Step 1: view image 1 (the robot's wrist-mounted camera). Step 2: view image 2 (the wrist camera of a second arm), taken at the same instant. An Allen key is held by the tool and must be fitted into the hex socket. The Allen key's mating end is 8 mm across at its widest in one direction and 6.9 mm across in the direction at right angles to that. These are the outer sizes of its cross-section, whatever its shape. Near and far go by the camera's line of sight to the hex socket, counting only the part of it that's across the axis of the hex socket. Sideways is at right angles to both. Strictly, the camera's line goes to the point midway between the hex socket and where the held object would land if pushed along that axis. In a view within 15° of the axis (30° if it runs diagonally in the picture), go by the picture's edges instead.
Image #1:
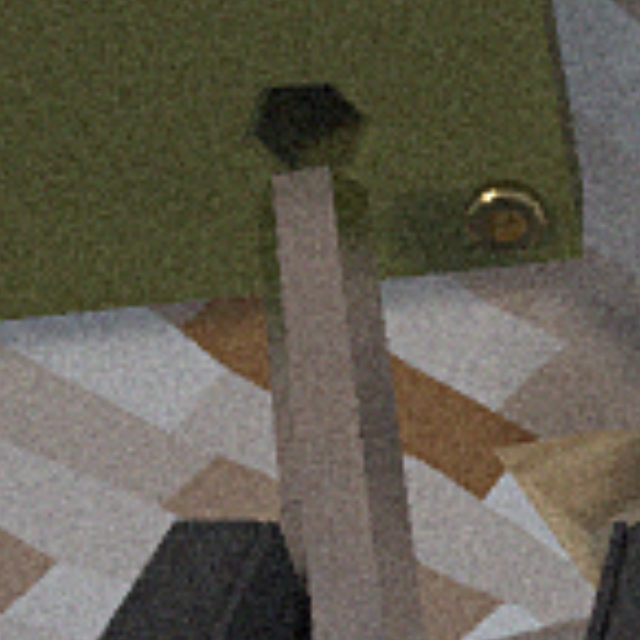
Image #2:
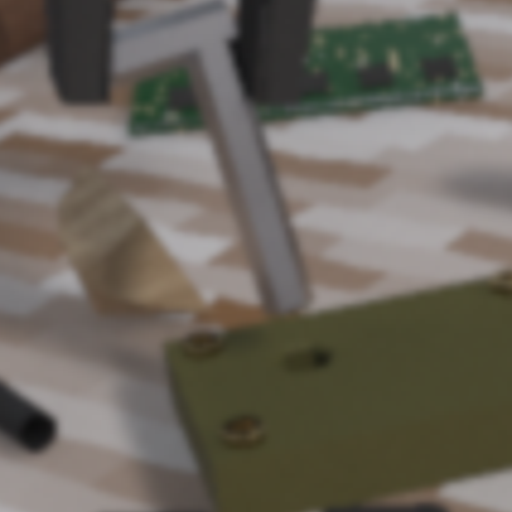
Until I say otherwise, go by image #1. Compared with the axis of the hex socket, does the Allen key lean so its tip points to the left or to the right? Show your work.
Tip at (311, 194)
30 mm back along its center line: (349, 550)
If it were straight, that would be at (249, 472)
The difference has a component of 118.3 px to the right
At about 16.97 px/mm, that's 118.3 / 16.97 = 7.0 mm
Its tail end leans asin(7.0 / 30) = 13° that way, so its tip points to the left
So: left
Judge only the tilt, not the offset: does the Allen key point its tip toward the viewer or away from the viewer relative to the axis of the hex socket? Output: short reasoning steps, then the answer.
Tip at (311, 194)
30 mm back along its center line: (349, 550)
If it were straight, that would be at (249, 472)
The difference has a component of 82.2 px away from the viewer
At about 11.74 px/mm, that's 82.2 / 11.74 = 7.0 mm
Its tail end leans asin(7.0 / 30) = 13° that way, so its tip points toward the viewer
So: toward
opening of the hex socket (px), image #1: (310, 133)
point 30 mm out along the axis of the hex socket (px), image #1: (252, 383)
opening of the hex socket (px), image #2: (303, 357)
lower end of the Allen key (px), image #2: (291, 309)
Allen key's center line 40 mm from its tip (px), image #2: (209, 47)
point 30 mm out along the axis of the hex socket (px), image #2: (280, 170)
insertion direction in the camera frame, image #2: [0.12, 0.89, 0.44]
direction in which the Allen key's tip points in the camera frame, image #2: [0.30, 0.94, 0.16]
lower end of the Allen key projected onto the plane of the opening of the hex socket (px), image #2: (296, 356)
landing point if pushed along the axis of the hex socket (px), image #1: (324, 138)
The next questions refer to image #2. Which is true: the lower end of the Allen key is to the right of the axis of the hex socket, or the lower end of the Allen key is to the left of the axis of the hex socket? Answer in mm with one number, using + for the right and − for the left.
-1.0
